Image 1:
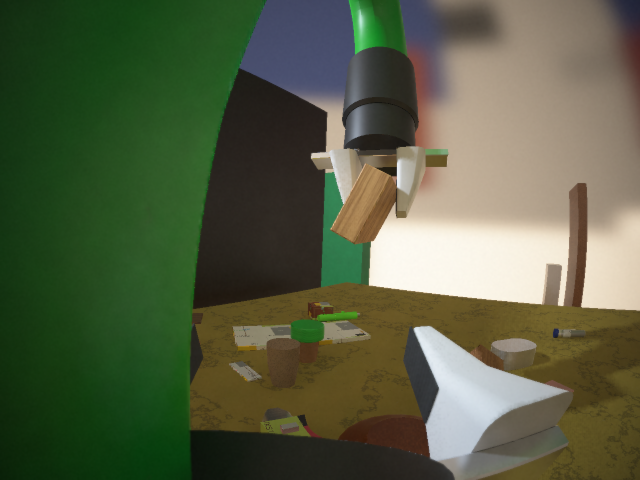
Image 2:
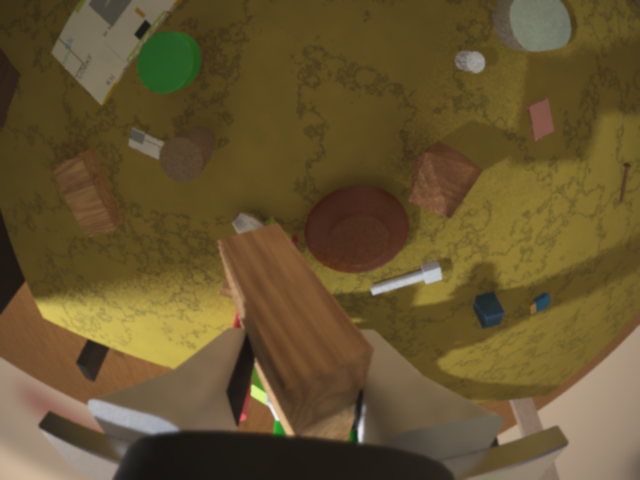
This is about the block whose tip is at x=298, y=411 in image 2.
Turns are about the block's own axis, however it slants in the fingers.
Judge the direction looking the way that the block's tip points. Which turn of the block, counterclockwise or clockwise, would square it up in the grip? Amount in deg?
Clockwise, 28°
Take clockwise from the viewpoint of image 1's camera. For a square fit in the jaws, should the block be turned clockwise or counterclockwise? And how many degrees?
Counterclockwise, 28°
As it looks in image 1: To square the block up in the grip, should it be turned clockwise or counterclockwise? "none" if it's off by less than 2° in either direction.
Counterclockwise
